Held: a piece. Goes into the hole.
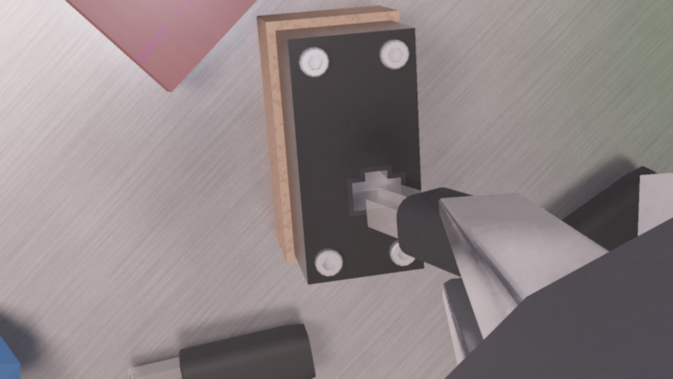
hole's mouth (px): [377, 194]
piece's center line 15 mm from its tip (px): [425, 220]
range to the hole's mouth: 20.5 cm
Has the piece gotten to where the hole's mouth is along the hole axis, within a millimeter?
no
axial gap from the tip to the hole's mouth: 6.8 mm
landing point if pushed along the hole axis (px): [379, 199]
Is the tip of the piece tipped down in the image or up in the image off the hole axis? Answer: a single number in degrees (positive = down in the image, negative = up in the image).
3
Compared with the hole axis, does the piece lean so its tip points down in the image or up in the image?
down
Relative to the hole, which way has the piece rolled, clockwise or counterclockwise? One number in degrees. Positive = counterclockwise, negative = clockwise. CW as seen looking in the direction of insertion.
1
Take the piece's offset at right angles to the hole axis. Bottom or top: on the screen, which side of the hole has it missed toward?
bottom
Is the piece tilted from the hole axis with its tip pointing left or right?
left
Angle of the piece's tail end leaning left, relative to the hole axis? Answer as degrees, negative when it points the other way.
-20
